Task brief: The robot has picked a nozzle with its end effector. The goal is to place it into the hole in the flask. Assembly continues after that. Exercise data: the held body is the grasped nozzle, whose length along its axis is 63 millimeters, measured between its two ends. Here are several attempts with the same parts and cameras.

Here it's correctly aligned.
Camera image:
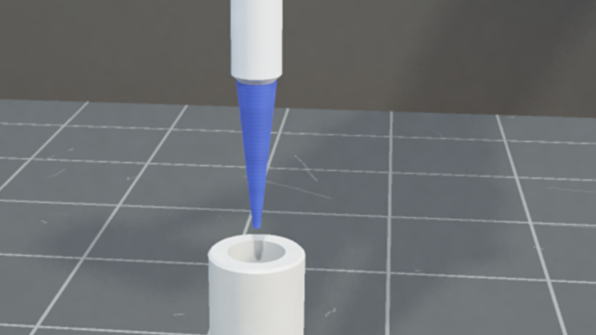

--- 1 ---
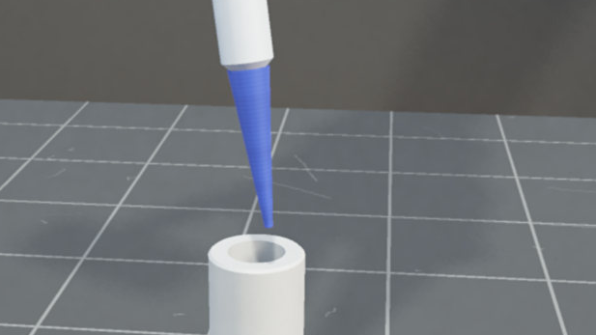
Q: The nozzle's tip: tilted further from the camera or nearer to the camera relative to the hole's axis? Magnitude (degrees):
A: 7° nearer
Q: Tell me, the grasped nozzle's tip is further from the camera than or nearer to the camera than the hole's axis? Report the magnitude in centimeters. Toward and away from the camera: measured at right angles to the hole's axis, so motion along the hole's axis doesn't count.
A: 0.91 cm nearer
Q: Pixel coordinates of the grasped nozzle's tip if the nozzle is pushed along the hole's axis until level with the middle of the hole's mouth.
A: (268, 277)

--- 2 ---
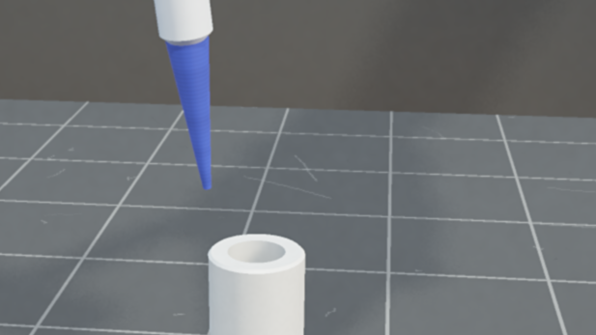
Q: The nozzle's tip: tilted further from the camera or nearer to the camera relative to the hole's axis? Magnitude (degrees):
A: 7° further
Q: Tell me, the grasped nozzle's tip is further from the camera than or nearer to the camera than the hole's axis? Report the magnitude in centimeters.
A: 0.40 cm nearer
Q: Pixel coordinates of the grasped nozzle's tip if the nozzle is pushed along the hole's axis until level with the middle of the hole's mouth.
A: (208, 263)

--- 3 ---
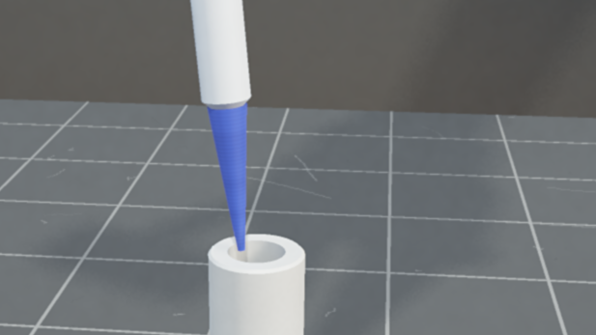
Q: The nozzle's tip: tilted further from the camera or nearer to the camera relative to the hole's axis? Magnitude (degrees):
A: 3° nearer
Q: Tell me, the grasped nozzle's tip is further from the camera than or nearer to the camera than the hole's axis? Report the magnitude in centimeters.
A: 0.01 cm further
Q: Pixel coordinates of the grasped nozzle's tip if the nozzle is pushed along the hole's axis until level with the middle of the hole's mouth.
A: (241, 251)

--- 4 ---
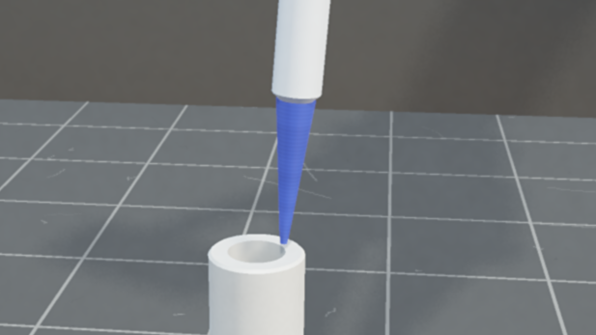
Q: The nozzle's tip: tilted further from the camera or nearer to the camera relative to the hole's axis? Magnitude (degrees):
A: 2° nearer
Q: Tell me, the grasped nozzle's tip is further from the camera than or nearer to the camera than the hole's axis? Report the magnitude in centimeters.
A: 0.11 cm further
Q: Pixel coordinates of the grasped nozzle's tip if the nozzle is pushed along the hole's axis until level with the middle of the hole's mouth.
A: (283, 248)

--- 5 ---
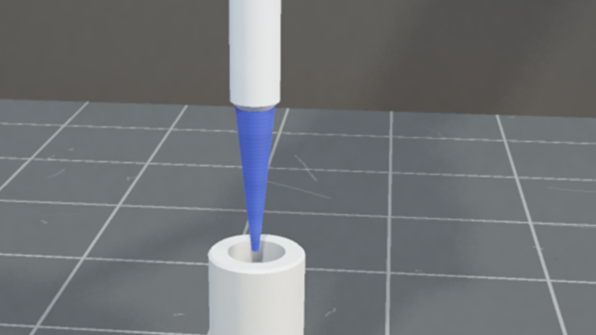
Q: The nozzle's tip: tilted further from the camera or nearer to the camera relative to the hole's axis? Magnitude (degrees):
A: 0°
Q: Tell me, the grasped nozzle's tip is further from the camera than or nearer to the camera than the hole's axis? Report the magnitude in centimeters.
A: 0.01 cm further
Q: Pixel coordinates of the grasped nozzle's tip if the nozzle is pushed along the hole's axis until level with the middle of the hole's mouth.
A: (255, 251)

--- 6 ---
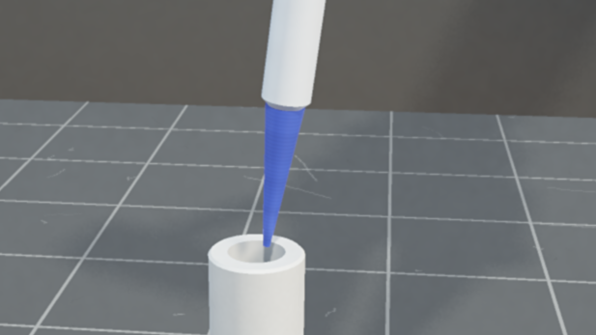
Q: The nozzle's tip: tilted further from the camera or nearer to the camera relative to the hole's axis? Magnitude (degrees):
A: 2° further
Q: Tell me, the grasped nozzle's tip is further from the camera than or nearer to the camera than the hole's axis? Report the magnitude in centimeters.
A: 0.18 cm further
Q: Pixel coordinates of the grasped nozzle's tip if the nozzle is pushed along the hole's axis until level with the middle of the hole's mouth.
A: (266, 246)

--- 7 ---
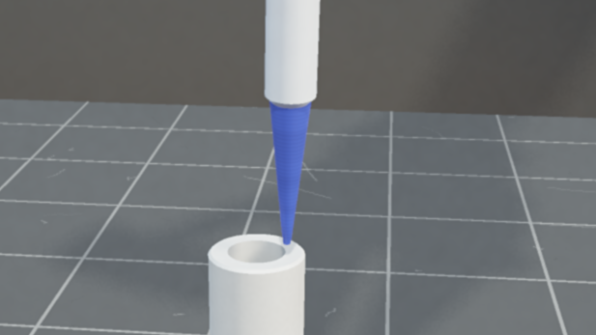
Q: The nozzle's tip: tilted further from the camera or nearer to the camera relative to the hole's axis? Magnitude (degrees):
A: 6° further
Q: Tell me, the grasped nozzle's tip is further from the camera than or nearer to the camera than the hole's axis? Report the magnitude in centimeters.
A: 0.20 cm nearer
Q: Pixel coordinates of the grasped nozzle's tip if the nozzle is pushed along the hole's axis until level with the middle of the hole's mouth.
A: (286, 257)
